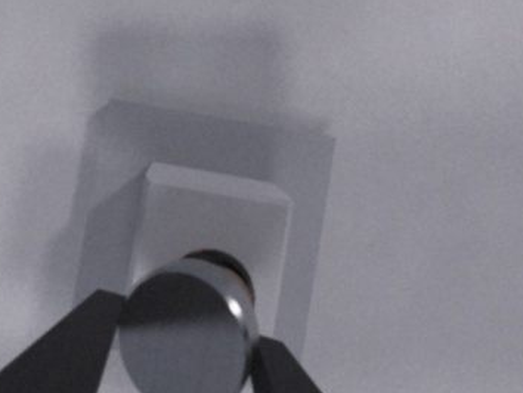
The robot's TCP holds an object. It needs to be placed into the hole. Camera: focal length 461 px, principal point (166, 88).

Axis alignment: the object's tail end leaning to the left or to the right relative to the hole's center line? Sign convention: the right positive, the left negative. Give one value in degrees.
-19.1
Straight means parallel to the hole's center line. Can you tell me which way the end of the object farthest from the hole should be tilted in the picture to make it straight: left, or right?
Right
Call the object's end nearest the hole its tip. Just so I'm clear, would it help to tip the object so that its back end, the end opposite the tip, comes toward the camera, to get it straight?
No
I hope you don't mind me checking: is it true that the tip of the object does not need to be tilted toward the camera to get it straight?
No
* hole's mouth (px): (209, 297)
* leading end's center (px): (215, 304)
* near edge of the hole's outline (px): (202, 256)
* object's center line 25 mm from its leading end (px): (184, 336)
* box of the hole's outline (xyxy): [168, 256, 249, 339]
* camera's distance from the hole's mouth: 14.5 cm
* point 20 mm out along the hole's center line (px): (213, 331)
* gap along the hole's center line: 5.0 mm
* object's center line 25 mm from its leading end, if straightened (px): (224, 351)
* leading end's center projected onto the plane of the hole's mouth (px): (214, 297)
